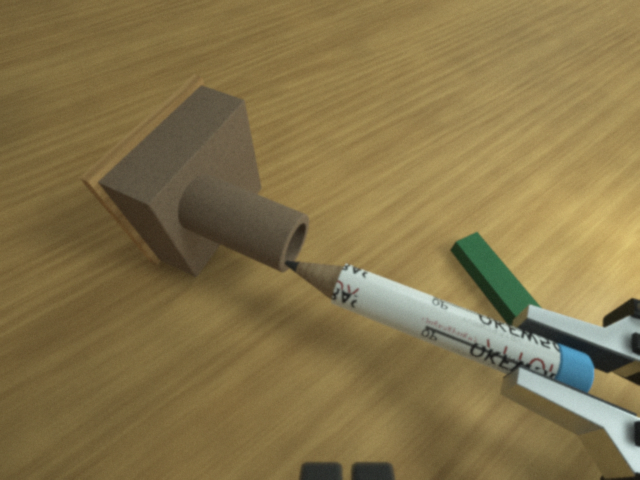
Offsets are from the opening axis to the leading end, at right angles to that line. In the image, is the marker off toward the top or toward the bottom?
Bottom

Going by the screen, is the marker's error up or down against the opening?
The error is down on the screen.

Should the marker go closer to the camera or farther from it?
Farther

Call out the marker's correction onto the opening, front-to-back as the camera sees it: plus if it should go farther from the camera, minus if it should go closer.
+3.7 mm

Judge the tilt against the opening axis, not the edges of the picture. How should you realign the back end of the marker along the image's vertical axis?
Tilt it down

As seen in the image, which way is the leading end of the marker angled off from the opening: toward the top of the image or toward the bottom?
bottom

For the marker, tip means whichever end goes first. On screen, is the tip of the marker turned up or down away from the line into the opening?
down
